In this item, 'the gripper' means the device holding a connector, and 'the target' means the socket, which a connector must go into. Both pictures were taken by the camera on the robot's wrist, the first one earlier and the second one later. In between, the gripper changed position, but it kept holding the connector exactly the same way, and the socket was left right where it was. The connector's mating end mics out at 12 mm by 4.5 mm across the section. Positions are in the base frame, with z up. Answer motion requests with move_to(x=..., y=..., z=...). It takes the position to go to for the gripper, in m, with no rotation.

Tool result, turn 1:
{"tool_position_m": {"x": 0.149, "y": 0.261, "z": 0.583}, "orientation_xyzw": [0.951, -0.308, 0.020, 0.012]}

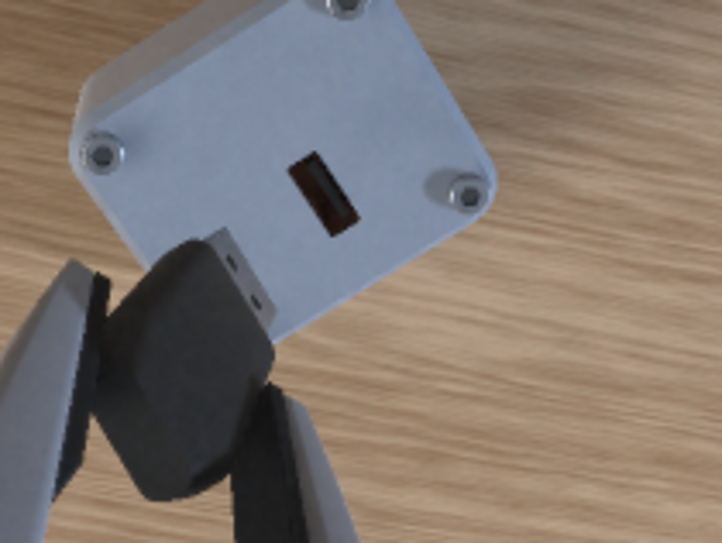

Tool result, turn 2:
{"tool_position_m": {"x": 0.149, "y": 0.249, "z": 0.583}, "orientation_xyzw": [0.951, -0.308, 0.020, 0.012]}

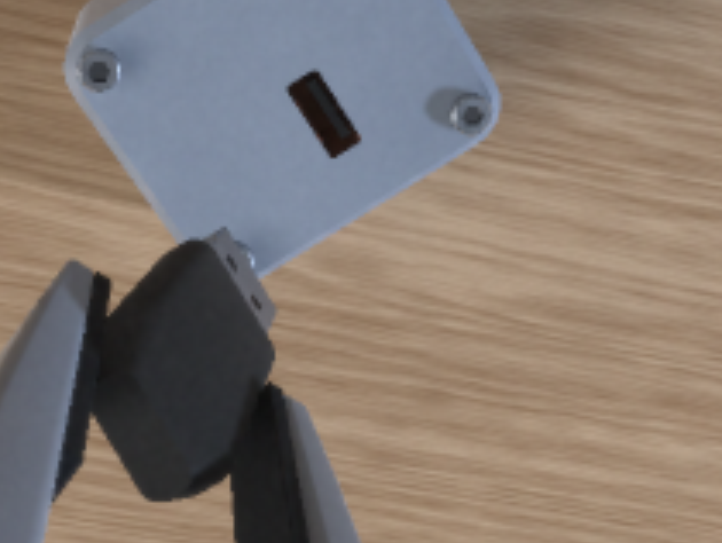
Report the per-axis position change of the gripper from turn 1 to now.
{"x": 0.000, "y": -0.012, "z": 0.000}
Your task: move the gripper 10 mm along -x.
move_to(x=0.139, y=0.249, z=0.583)
